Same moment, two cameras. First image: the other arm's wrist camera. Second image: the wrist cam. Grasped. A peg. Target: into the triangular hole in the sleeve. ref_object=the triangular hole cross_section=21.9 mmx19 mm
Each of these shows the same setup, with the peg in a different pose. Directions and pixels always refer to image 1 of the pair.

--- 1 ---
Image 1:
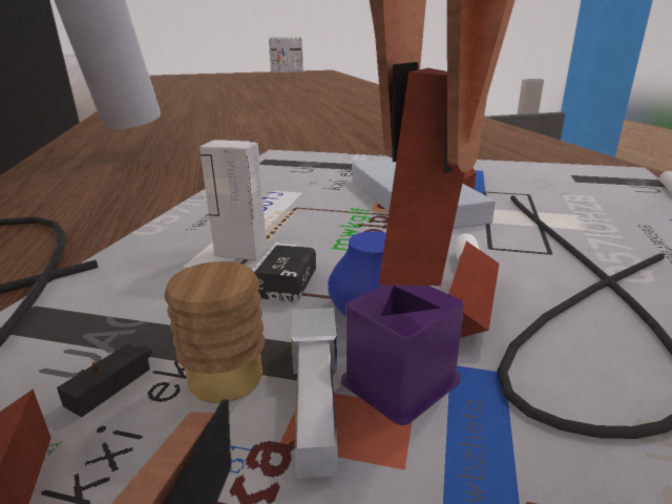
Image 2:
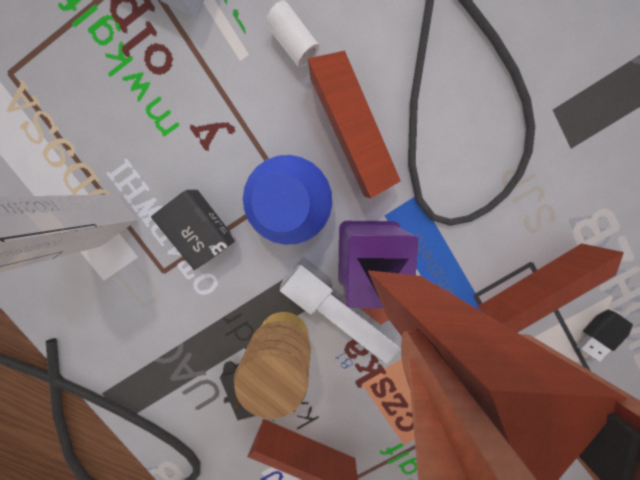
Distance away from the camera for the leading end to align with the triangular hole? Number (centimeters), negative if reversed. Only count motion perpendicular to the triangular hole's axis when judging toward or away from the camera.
0.27

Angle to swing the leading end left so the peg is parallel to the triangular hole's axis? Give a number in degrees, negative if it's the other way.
-6

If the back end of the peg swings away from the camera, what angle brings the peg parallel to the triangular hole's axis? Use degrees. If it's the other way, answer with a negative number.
1

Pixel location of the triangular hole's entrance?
(405, 302)

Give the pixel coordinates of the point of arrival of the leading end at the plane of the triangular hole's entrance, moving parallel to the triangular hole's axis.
(404, 306)

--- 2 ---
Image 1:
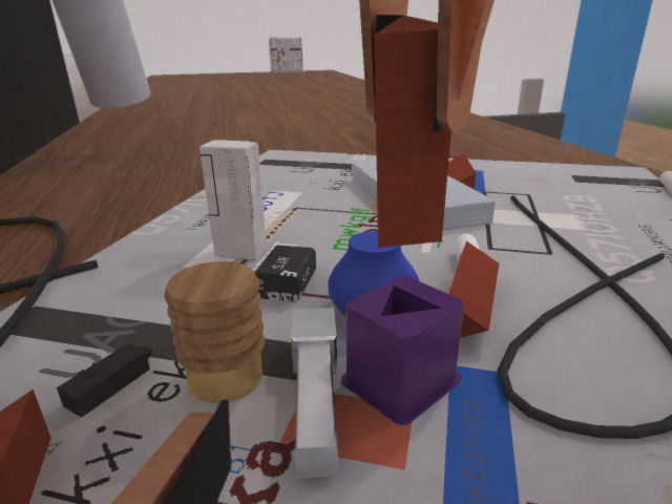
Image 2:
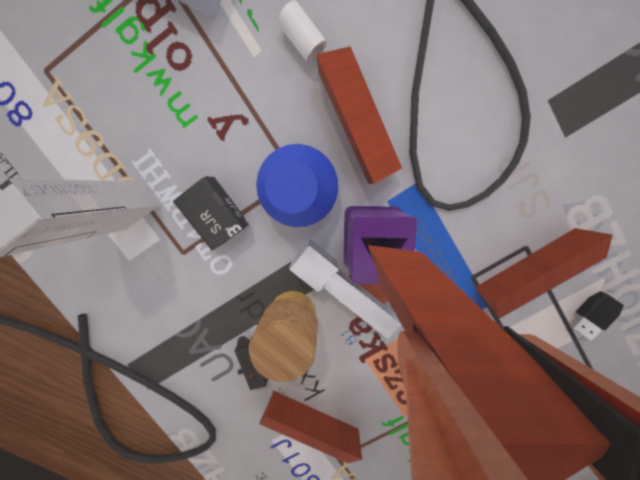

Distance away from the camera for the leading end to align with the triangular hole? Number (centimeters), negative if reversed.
-0.27

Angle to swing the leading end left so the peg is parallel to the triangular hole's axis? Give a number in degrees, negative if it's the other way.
1

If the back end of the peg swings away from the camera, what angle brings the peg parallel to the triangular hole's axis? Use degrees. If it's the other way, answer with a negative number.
13

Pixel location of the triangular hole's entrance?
(405, 302)

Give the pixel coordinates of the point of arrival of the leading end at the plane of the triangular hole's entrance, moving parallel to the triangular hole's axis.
(403, 298)

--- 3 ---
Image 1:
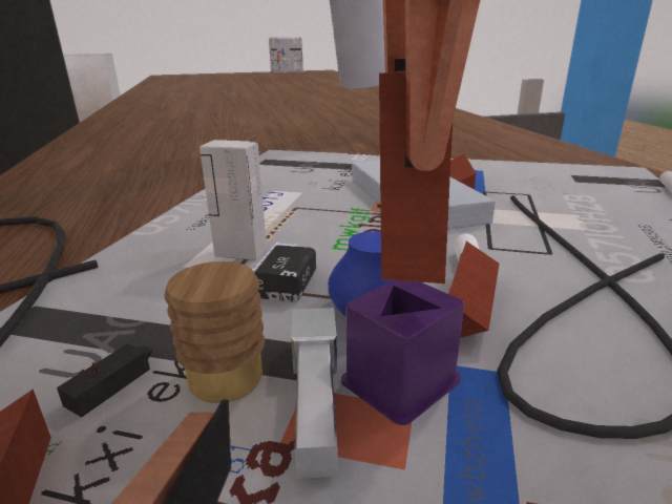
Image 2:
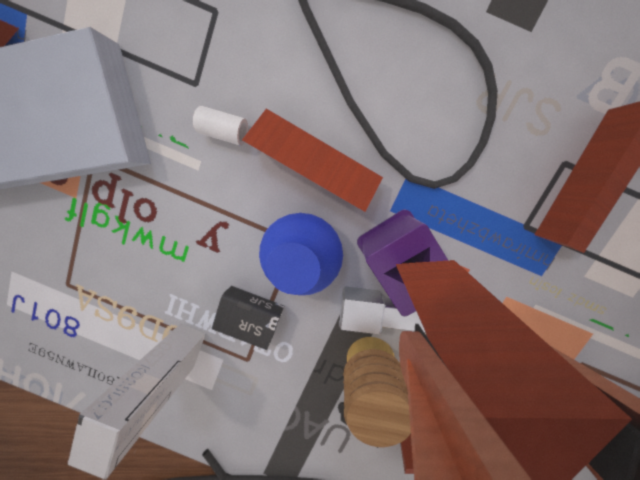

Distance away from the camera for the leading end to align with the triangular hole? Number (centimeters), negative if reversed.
0.01

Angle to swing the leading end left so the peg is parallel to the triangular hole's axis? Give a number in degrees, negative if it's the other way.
2

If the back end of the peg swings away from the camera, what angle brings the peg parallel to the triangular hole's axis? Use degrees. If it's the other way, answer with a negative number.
-2

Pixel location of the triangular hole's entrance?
(405, 302)

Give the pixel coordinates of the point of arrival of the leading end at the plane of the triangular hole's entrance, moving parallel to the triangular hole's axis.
(412, 303)

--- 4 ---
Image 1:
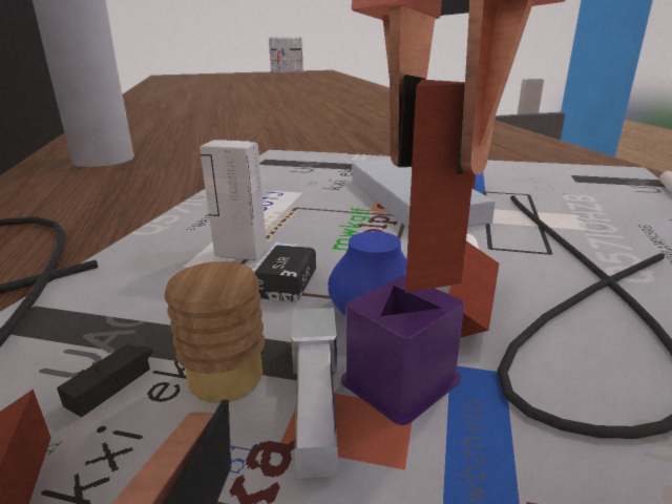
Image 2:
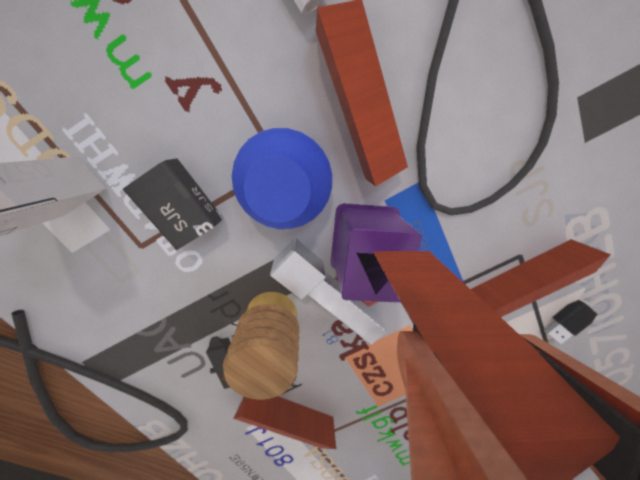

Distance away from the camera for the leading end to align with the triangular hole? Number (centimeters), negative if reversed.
-0.21

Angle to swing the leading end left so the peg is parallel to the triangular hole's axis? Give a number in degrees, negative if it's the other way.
0

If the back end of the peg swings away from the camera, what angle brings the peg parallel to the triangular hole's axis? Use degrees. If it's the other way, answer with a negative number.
0

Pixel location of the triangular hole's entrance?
(405, 302)

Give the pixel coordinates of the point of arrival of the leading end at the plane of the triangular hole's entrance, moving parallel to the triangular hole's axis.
(424, 301)

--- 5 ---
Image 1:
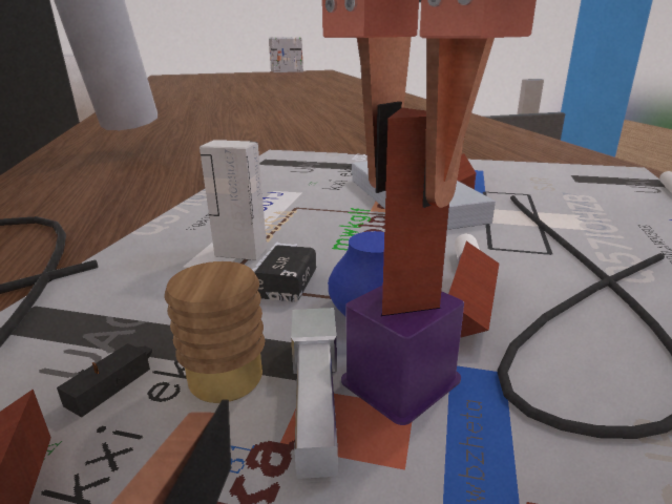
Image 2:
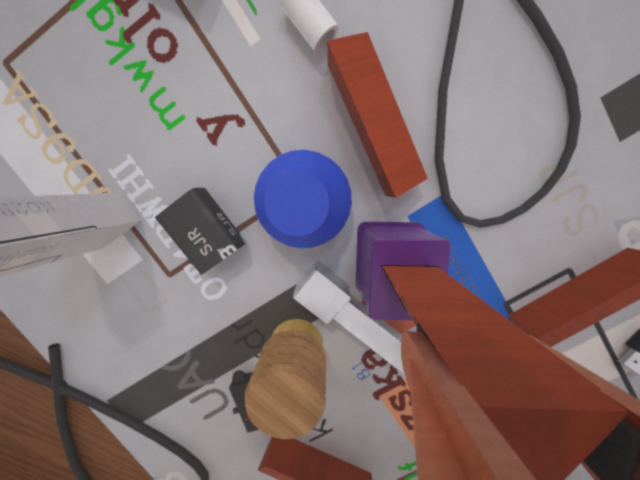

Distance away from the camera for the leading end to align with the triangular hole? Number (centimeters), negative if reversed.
0.00

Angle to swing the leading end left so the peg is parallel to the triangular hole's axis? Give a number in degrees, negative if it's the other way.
0

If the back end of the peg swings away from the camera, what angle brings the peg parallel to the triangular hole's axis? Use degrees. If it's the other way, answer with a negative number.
0

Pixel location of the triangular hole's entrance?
(405, 302)

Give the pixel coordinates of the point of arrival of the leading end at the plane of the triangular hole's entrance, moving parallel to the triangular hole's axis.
(405, 302)

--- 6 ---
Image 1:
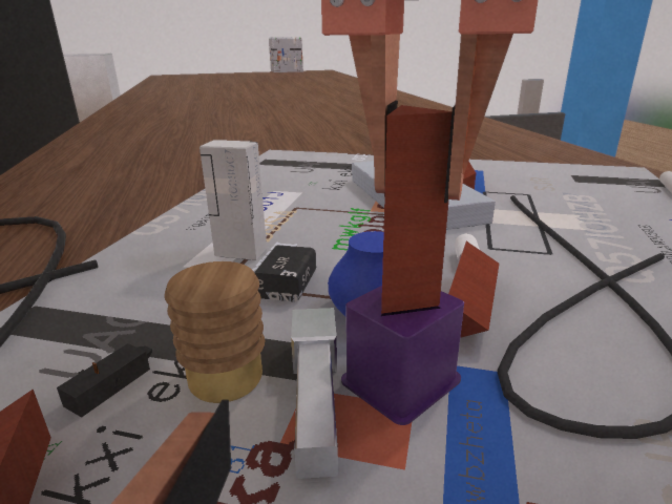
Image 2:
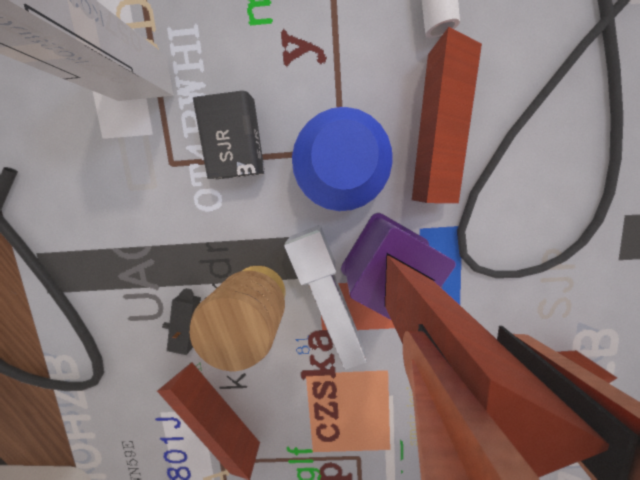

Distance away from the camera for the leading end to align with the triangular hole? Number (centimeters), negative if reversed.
0.01

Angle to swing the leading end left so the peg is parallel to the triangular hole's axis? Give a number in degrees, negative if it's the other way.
0

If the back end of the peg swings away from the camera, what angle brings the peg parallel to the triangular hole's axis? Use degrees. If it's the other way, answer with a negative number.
0

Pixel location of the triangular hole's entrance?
(405, 302)

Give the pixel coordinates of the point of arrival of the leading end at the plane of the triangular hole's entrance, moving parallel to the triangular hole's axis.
(404, 302)
